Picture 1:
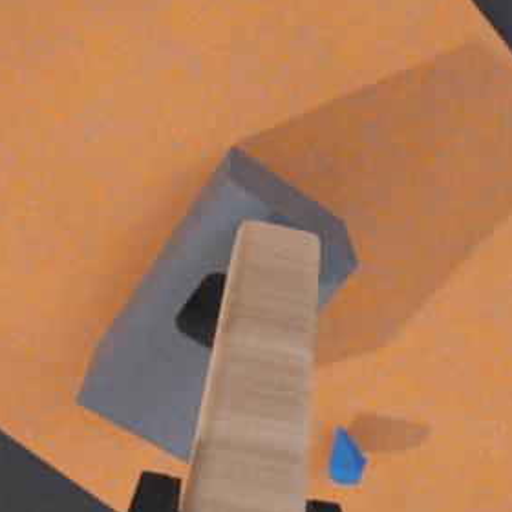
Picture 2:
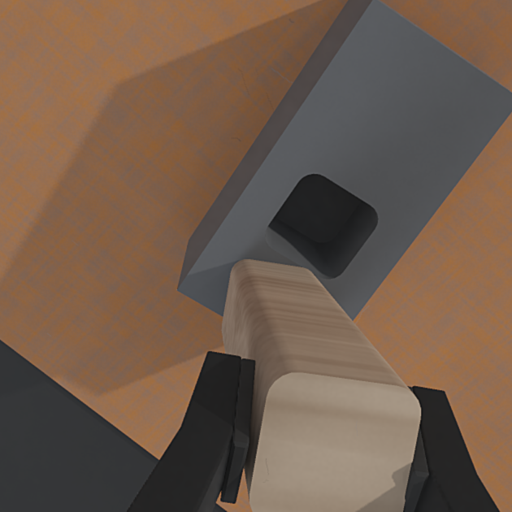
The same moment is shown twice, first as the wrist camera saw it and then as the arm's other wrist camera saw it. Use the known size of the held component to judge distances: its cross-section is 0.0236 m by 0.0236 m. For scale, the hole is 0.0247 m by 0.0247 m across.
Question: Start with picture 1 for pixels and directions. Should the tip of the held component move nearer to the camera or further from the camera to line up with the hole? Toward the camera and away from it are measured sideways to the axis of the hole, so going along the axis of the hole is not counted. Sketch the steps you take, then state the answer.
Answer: Picture 1: tip at (273, 259), hole at (223, 317)
Picture 2: tip at (268, 305), hole at (321, 227)
Let g be the gap along the axis, d the offset away from picture 1's camera, and s the offset to the right in picture 1
s ≈ 14.6 mm
In picture 1 it looks -17.8 mm out along the axis: 0.48 g + 0.88 d - 0.06 s = -17.8
In picture 2 it looks 18.5 mm out along the axis: 0.37 g - 0.92 d - 0.15 s = 18.5
Solving: g = 3.4 mm, d = -21.1 mm
Answer: further
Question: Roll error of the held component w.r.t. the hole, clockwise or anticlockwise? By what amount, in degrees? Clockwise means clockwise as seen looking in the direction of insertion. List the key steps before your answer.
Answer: Across its tip, its midline runs from (233, 250) to (312, 268)
Matched to the hole, that would run from (239, 238) to (305, 279)
So it's rolled about 23° anticlockwise
Answer: anticlockwise, 23°
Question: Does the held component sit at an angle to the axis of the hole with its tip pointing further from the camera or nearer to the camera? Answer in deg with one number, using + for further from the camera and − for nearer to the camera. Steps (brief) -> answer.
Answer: If it were straight, the held component would be seen about 24° from end-on
It's seen about 38° from end-on
Its tail end leans 38 - 24 = 14° further from the camera, so its tip points nearer to the camera
Answer: -14
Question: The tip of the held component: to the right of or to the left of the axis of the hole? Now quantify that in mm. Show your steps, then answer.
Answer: Tip at (273, 259), hole at (223, 317)
Gap along the axis ≈ 3.5 mm
Pushed straight in, it lands at (272, 254)
Its miss has a component of 48.3 px to the right
Scale that way ≈ 3.3 px/mm
Offset = 48.3 / 3.3 = 14.6 mm
Answer: right, 14.6 mm
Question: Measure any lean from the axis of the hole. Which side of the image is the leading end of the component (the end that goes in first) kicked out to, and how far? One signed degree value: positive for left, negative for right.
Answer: -6°
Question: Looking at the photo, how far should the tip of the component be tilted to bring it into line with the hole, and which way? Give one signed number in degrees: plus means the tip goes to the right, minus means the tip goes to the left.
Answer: -6°
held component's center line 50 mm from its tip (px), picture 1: (256, 386)
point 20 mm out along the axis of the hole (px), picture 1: (221, 350)
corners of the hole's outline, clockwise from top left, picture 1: (212, 266), (279, 308), (234, 363), (169, 325)
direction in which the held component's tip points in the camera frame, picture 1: [0.15, -0.70, 0.70]
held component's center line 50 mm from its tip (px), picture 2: (291, 355)
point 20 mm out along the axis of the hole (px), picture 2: (326, 256)
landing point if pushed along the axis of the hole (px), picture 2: (268, 299)
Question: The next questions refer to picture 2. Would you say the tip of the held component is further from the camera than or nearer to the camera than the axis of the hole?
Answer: further
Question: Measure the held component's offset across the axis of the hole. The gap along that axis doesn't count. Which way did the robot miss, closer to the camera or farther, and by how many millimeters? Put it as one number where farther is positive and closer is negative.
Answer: +20.2 mm
